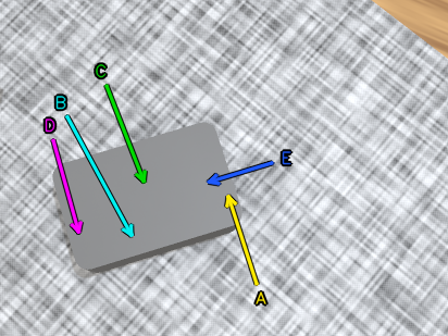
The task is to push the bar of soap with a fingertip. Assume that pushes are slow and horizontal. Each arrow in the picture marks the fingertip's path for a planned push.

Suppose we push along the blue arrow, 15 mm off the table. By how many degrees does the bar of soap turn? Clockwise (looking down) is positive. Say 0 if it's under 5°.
0
